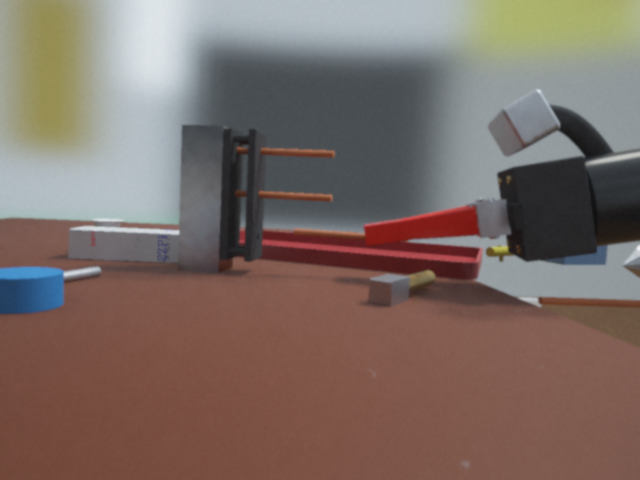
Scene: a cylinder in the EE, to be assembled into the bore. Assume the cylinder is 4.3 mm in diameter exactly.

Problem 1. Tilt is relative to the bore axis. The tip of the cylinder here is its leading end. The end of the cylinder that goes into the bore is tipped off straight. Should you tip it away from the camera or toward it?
away
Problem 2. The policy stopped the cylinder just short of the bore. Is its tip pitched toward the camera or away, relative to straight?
Its tip is pitched toward the camera.
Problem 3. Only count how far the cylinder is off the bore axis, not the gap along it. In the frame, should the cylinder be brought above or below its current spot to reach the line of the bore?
Below
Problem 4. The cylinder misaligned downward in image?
No
